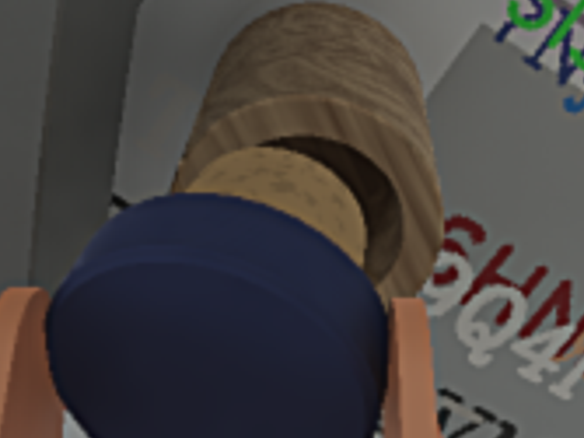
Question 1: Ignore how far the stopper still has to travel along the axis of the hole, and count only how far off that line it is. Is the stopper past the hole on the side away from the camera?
No

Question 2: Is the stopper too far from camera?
No

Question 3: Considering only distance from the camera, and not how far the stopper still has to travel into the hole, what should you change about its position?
Move it farther from the camera

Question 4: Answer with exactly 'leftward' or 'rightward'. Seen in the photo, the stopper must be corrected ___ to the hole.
rightward

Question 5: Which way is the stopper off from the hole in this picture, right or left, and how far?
Left, 3.3 mm

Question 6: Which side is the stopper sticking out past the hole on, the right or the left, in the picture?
left

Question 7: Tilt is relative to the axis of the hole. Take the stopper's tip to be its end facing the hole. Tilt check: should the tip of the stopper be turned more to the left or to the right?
left

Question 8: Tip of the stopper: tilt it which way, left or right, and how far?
9.3° to the left

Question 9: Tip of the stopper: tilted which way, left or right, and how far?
9.3° to the right

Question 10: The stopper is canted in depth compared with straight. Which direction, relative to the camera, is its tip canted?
Toward the camera

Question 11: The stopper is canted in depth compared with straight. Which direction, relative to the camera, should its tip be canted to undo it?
Away from the camera
